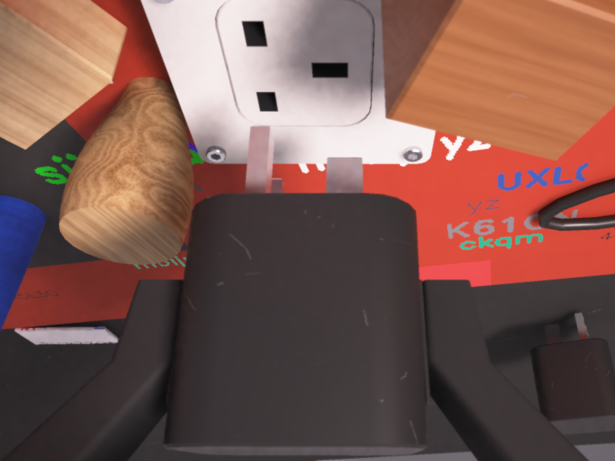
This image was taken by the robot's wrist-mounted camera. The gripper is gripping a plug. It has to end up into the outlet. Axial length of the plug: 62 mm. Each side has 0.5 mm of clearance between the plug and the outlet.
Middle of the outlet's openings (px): (299, 70)
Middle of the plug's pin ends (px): (311, 160)
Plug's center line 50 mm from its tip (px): (304, 386)
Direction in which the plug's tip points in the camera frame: [0.00, -0.92, 0.39]
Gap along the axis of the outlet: 27 mm
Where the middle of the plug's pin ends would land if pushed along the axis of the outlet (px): (315, 75)
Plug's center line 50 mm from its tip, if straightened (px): (301, 379)
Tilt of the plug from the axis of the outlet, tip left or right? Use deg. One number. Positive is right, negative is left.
-1
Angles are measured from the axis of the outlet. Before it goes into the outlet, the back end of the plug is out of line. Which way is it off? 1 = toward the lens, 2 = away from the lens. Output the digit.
2
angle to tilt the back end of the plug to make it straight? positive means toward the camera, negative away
+7°
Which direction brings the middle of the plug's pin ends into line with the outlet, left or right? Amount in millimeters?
Left, 4 mm
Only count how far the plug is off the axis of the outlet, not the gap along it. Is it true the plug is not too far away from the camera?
No
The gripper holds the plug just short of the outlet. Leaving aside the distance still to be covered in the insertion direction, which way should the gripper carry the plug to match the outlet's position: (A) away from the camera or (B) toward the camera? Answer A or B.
B
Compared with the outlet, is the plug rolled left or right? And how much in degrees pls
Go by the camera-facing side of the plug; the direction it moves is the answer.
0°
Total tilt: 7°
